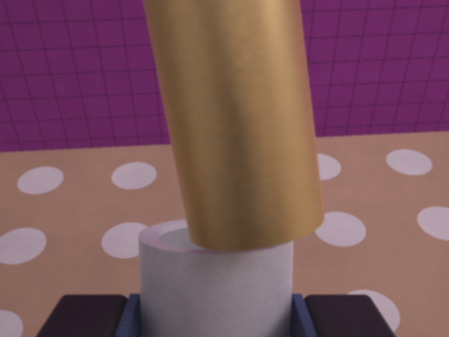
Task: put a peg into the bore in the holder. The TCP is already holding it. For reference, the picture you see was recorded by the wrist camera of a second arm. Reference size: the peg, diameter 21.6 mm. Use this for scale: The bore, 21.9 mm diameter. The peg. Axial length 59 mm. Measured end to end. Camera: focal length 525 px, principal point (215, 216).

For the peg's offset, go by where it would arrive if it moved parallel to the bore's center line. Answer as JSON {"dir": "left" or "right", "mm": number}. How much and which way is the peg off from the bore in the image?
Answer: {"dir": "right", "mm": 7.0}
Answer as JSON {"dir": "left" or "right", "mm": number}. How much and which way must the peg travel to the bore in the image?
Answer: {"dir": "left", "mm": 7.0}
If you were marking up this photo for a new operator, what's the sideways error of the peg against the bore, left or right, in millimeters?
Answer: Right, 7.0 mm
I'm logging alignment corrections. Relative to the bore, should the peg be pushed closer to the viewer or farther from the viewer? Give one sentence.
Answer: It should be pushed farther from the viewer.
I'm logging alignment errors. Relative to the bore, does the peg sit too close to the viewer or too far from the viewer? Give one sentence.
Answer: It sits too close to the viewer.
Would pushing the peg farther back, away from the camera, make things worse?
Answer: No
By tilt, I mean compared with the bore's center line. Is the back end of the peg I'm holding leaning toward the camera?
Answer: Yes.
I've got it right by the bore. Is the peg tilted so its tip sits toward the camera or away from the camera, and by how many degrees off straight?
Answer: Tip away from the camera, 6°
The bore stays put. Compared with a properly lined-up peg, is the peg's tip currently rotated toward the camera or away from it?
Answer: The tip is rotated 6° away from the camera.
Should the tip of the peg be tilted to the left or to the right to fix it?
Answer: The tip should be tilted to the left.
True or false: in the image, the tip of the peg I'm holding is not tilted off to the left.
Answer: True
